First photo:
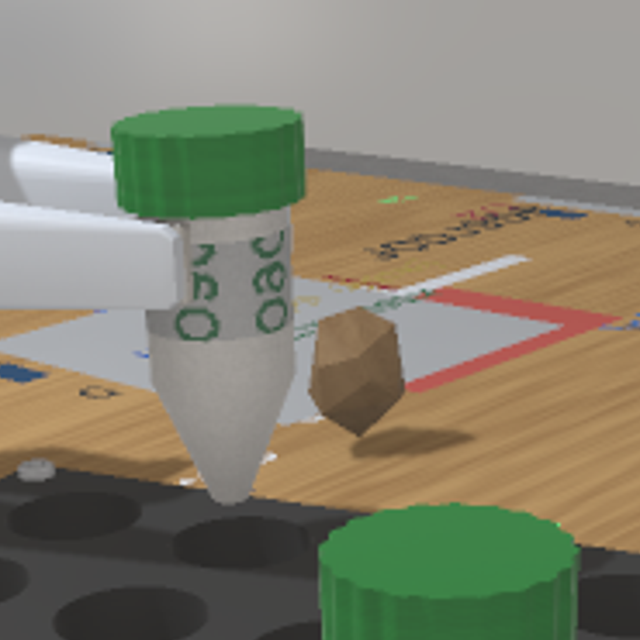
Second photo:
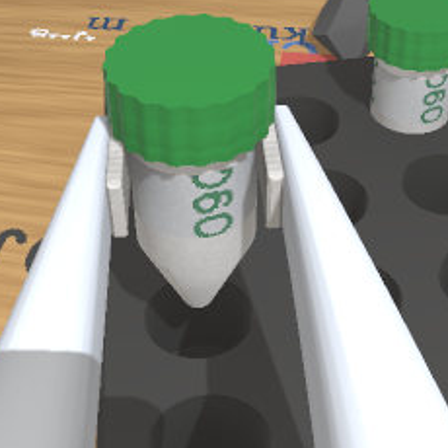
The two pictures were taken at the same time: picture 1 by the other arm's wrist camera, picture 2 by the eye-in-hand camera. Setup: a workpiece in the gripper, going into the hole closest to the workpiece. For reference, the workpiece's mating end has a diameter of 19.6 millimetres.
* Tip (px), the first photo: [230, 497]
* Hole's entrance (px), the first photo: [240, 542]
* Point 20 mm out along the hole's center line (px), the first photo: [233, 405]
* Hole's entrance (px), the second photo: [198, 315]
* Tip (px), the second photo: [198, 297]
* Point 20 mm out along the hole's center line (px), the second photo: [195, 240]
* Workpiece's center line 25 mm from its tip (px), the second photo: [194, 194]
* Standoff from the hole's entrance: 6.5 mm
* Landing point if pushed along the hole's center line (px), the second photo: [199, 320]
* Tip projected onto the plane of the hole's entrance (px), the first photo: [233, 540]
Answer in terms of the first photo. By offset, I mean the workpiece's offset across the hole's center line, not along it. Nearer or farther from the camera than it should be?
farther
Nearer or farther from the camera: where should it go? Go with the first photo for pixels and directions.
nearer
